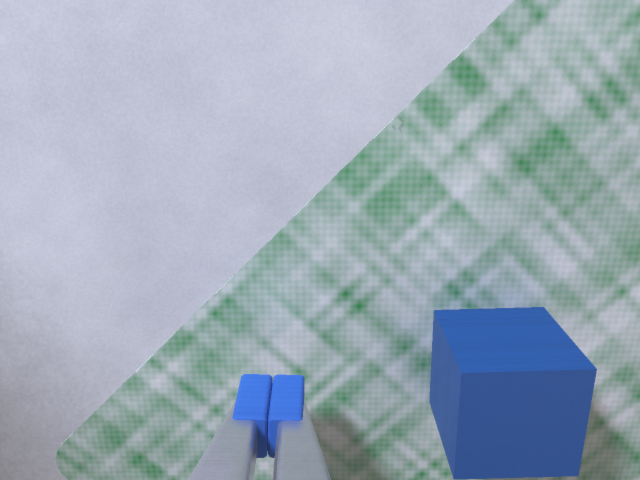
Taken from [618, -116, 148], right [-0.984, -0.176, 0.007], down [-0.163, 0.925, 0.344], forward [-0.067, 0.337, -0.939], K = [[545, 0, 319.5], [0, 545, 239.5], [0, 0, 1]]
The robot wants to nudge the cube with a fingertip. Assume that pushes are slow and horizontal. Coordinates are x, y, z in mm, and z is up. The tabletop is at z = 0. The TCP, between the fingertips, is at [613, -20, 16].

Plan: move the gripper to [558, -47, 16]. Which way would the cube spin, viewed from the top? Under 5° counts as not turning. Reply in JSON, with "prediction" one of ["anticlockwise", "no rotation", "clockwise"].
{"prediction": "clockwise"}

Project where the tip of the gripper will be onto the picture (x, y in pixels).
[487, 340]

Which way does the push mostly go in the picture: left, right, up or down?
right

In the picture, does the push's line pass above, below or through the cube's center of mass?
Above it

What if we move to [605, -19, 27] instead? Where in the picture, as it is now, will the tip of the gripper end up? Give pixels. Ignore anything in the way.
[299, 425]
